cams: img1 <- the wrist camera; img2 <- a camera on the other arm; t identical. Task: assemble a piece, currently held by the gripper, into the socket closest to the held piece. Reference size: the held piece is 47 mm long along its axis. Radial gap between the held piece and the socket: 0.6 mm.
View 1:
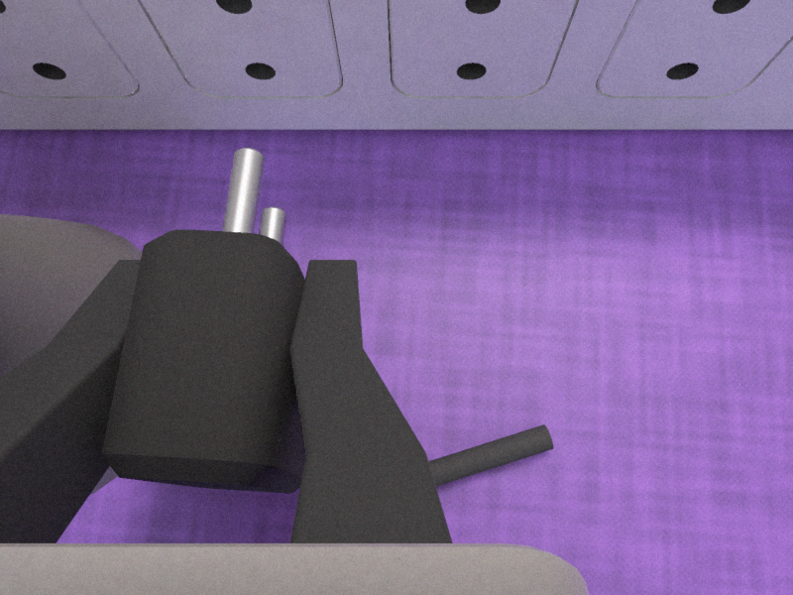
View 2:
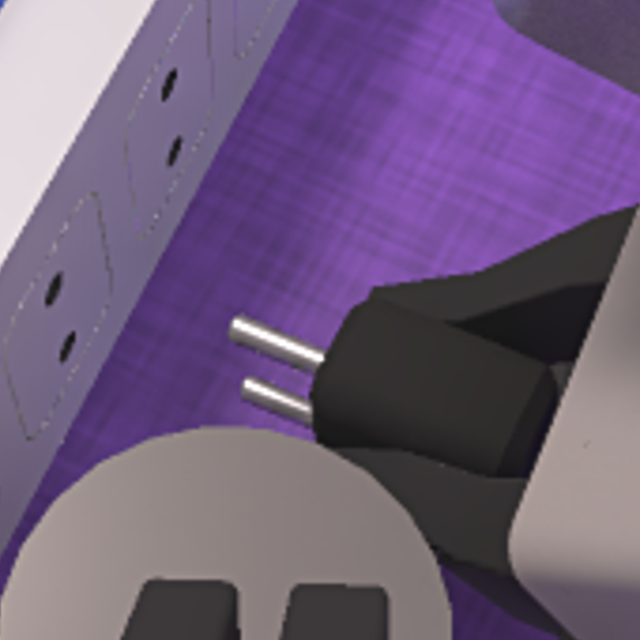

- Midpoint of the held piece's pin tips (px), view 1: (263, 184)
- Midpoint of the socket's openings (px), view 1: (248, 39)
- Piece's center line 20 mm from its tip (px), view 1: (246, 302)
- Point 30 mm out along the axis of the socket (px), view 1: (237, 201)
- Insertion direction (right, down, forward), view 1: [0.00, -0.97, 0.24]
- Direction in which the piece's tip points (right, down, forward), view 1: [0.06, -0.95, 0.31]
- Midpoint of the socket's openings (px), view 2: (61, 319)
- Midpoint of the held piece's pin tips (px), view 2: (238, 357)
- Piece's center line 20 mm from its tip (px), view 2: (359, 408)
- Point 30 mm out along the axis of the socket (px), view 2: (241, 391)
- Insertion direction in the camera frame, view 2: [-0.92, -0.36, 0.18]
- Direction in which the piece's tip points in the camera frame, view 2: [-0.89, -0.37, 0.27]
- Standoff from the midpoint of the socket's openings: 27.6 mm
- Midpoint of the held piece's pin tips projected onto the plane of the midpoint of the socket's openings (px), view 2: (73, 292)
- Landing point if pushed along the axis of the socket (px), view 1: (272, 35)
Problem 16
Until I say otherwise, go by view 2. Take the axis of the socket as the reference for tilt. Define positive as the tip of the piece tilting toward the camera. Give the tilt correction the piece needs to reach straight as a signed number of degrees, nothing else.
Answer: 5
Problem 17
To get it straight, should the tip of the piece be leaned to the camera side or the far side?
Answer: Lean it 5° to the camera side.
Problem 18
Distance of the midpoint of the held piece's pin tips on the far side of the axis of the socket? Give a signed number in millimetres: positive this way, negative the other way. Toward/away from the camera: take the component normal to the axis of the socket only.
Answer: +0.5
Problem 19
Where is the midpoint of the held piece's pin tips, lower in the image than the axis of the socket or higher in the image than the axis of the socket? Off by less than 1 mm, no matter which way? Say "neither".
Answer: Higher
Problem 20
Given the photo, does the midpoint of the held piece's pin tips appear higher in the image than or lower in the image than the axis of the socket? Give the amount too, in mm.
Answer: 4.5 mm higher
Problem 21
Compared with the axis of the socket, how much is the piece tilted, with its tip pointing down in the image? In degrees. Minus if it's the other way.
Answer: -1
